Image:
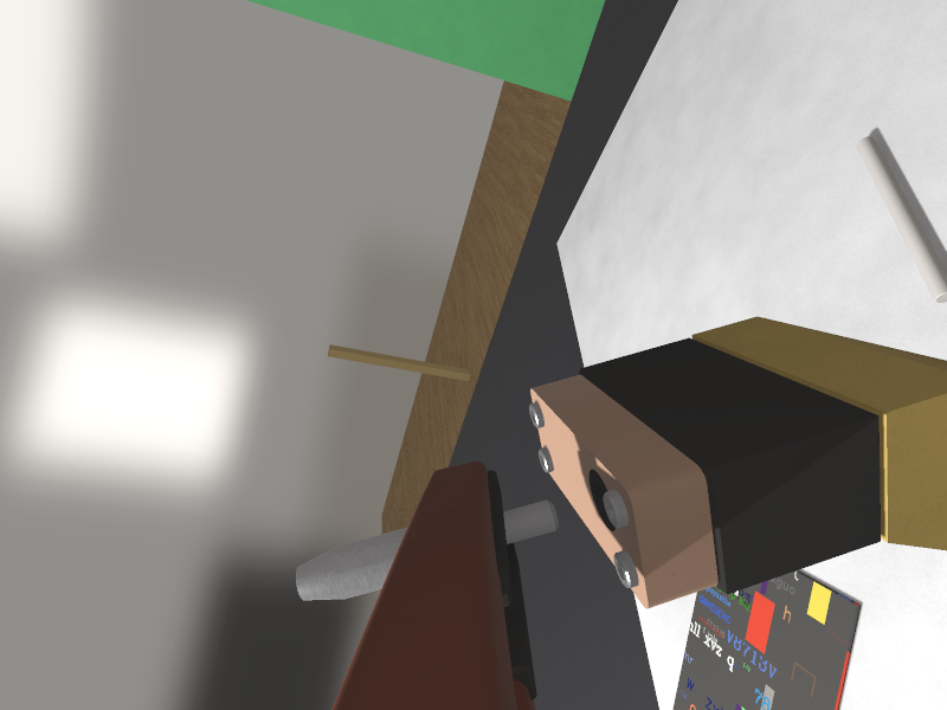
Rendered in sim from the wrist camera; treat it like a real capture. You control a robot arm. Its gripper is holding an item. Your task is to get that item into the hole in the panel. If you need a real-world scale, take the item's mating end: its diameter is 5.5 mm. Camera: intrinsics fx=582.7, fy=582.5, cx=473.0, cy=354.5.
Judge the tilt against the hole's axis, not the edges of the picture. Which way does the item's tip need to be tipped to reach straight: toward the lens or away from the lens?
Away from the lens, by 5°.

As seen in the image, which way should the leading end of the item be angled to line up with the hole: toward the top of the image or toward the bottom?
top

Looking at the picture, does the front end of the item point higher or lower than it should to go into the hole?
lower

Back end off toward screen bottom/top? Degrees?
Toward screen top, 2°
